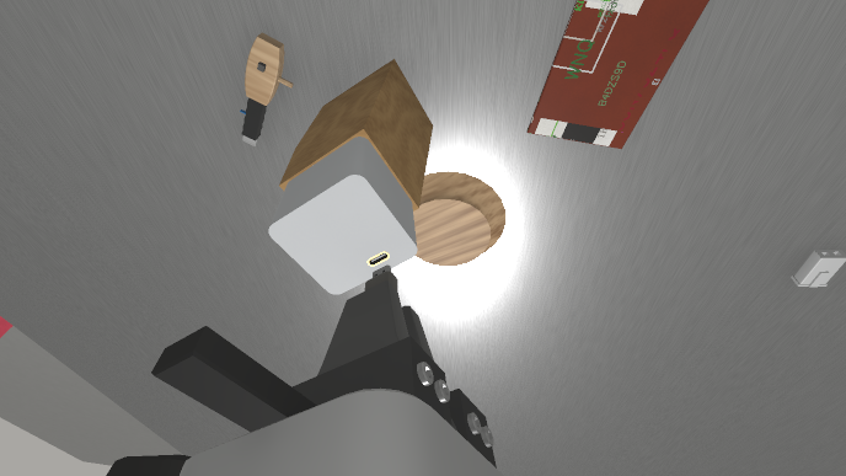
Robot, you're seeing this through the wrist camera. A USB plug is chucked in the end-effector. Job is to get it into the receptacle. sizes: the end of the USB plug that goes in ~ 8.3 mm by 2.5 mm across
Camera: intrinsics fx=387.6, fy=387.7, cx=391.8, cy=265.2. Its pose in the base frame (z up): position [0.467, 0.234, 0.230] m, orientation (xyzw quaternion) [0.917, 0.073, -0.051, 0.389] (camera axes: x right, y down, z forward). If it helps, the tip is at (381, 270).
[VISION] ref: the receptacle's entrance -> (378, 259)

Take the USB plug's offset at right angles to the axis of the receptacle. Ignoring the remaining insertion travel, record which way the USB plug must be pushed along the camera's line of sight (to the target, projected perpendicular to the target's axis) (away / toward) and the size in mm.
Toward, 3.5 mm
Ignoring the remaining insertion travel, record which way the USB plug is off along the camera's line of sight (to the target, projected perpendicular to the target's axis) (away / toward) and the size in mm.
Away, 3.5 mm
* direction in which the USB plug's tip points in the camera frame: [-0.01, -0.62, 0.78]
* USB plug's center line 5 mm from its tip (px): (381, 278)
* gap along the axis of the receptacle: 2.7 mm
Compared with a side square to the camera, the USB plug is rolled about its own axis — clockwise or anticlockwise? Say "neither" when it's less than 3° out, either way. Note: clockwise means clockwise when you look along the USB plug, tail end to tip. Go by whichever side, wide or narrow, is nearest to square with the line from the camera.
anticlockwise
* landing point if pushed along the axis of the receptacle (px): (381, 265)
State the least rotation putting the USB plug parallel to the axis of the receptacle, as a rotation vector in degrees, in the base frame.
[1, 1, 0]
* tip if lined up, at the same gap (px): (378, 263)
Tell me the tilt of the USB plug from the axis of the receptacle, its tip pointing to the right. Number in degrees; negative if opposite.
+1
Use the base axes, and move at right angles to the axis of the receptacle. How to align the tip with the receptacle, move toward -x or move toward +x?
-x
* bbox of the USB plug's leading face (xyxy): [372, 264, 390, 275]
